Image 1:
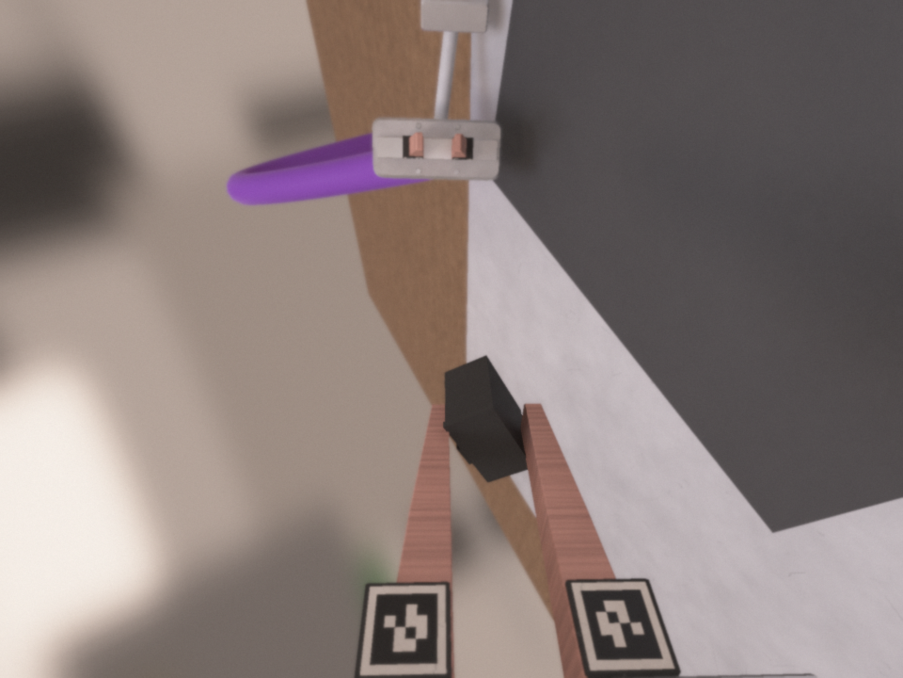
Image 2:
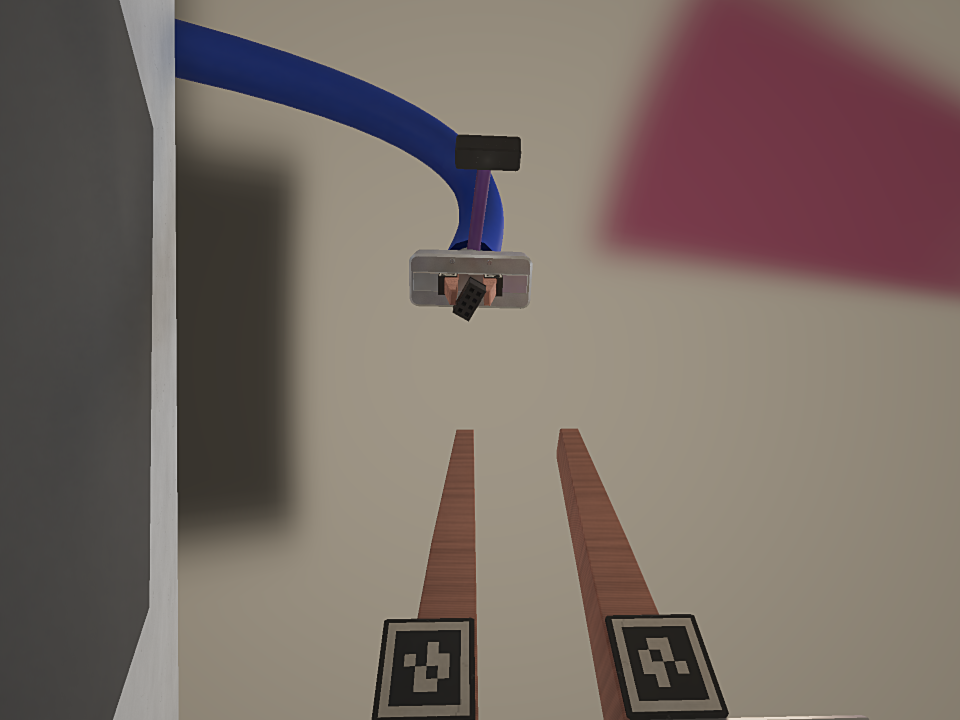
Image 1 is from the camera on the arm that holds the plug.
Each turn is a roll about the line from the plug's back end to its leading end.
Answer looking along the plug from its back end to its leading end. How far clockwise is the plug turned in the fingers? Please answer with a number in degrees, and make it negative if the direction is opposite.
-28
